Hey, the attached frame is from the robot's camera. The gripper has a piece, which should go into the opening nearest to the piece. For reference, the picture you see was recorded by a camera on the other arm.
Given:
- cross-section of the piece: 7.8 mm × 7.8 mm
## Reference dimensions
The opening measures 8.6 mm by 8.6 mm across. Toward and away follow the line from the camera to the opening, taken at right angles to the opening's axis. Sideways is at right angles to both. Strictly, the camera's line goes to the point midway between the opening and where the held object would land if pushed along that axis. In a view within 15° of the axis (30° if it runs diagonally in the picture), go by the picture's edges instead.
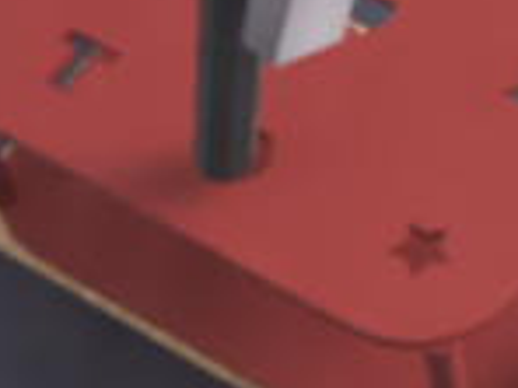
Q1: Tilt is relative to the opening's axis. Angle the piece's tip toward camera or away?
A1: toward
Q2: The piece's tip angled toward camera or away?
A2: away
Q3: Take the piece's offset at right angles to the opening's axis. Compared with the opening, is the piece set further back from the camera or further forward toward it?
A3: Further forward
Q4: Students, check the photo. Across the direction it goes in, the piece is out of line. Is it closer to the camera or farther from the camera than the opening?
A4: Closer
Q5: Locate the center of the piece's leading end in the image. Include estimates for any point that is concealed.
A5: [223, 157]
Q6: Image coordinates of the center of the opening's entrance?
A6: [242, 153]
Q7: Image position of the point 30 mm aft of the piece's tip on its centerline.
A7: [230, 43]
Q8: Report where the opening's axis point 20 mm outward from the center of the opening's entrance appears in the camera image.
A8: [217, 73]
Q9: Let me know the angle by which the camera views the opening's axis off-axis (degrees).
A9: 34°
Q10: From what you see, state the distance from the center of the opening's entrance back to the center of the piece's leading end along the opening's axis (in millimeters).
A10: 3.9 mm
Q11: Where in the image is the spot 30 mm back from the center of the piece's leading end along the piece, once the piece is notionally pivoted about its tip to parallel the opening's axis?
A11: [183, 31]
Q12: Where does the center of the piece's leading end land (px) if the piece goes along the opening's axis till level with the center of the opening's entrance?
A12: [228, 172]
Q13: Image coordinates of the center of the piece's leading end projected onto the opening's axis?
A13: [237, 138]
